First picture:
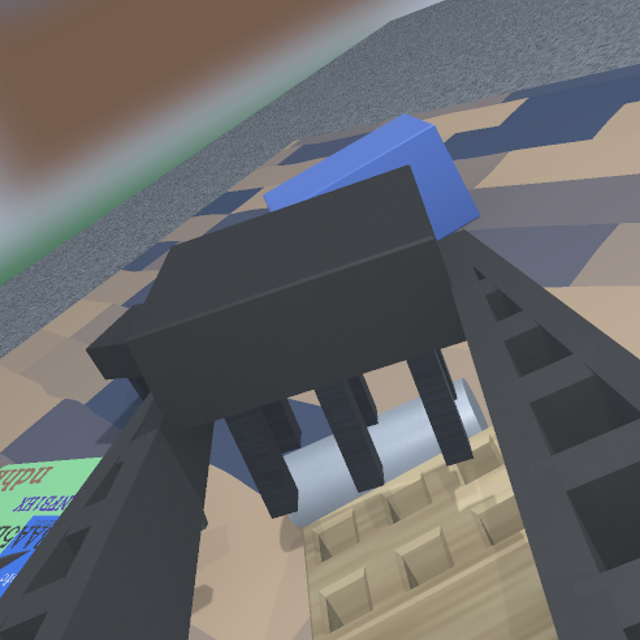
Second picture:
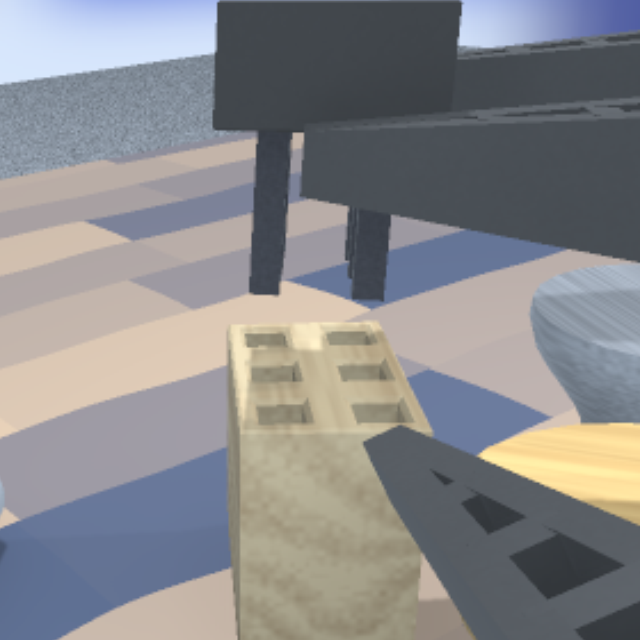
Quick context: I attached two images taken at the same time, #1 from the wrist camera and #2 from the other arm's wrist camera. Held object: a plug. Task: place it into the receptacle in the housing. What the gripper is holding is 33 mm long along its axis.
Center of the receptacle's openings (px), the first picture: (413, 526)
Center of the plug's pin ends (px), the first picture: (368, 447)
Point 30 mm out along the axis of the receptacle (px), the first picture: (314, 358)
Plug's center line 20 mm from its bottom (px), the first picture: (318, 327)
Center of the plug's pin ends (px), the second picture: (314, 273)
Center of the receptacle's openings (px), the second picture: (317, 369)
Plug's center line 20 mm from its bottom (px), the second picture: (325, 117)
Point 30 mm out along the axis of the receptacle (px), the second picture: (325, 151)
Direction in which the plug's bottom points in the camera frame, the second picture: [-0.01, 0.96, 0.28]
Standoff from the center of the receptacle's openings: 14 mm
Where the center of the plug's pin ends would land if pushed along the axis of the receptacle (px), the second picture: (311, 370)
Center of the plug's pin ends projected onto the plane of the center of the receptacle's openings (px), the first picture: (412, 522)
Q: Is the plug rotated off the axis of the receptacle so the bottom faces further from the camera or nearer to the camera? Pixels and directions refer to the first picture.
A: Further
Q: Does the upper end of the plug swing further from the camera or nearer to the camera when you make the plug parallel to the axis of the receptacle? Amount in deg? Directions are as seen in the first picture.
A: 4 degrees further
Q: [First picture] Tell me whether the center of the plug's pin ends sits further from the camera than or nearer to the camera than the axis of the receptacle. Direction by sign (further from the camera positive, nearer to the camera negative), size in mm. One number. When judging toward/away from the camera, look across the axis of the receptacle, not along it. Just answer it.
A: 1
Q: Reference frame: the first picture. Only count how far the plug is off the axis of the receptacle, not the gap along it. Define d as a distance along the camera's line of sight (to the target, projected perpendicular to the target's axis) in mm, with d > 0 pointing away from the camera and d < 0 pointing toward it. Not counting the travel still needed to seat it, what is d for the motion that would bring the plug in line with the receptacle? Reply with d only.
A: -1
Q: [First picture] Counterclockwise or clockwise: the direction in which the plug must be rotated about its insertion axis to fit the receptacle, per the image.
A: counterclockwise
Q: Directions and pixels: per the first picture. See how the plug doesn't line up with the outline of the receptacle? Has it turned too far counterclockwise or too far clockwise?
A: clockwise
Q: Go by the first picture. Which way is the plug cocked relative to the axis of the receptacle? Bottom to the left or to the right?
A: Left
